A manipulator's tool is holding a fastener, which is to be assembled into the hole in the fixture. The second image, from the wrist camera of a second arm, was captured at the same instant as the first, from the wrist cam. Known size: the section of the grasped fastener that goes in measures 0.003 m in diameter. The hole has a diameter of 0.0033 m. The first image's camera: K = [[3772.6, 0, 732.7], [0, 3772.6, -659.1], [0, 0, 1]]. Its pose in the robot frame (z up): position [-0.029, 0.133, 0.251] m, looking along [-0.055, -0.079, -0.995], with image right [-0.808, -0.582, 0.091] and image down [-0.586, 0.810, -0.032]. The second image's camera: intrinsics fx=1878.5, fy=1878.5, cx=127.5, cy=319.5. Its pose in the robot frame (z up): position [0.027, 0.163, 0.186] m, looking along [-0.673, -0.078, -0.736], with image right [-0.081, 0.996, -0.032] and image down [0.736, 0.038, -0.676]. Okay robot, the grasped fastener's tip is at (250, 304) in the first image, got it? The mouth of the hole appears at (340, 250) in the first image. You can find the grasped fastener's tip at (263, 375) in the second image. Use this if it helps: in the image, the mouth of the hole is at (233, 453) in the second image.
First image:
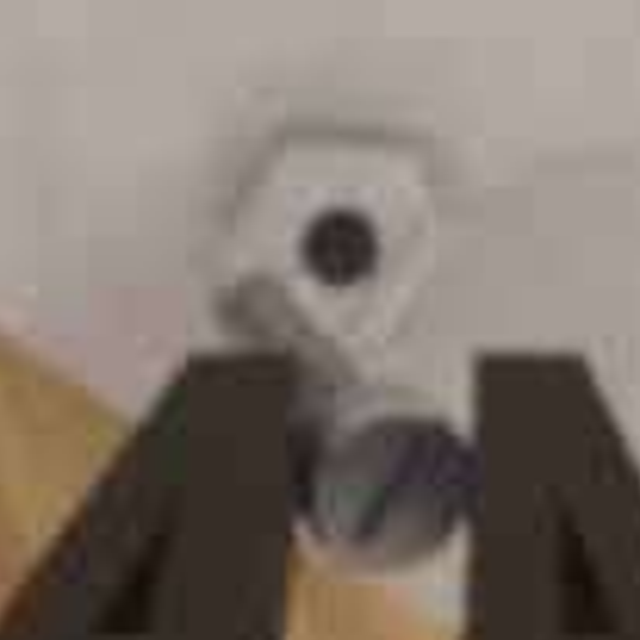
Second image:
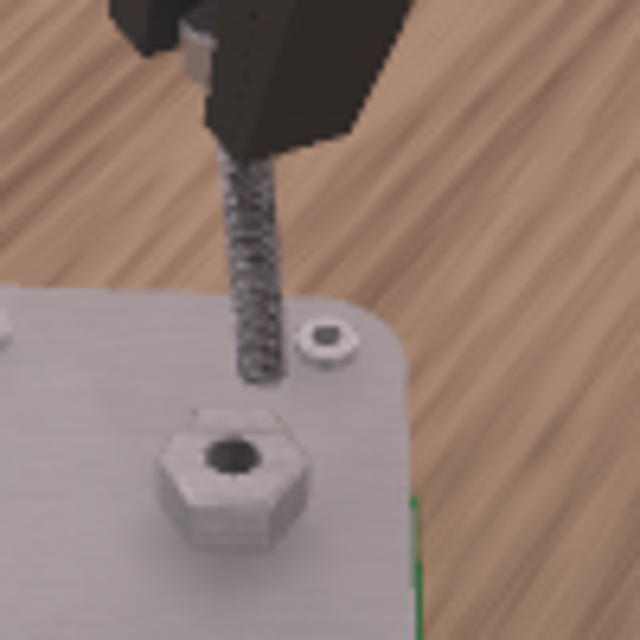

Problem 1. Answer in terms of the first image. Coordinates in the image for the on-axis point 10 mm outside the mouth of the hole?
(358, 319)
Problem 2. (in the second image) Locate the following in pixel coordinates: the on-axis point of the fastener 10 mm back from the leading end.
(251, 227)
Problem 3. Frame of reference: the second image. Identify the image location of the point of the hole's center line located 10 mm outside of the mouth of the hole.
(235, 335)
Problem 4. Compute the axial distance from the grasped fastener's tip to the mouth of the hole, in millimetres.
10.5 mm
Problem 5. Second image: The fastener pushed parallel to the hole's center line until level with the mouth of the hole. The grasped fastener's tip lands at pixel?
(258, 500)
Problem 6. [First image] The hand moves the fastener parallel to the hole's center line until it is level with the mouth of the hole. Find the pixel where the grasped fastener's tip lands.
(238, 233)
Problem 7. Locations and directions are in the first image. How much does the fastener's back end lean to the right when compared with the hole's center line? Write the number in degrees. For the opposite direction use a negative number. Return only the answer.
9
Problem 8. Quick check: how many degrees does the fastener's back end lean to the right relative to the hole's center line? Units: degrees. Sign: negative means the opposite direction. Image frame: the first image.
9
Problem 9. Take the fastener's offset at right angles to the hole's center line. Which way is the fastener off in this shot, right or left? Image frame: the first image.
It's off to the left.
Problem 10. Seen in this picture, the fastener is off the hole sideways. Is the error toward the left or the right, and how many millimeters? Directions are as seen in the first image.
Toward the left, 3.9 mm
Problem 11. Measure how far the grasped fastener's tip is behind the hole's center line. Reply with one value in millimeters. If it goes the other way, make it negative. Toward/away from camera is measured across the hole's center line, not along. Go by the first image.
-1.7
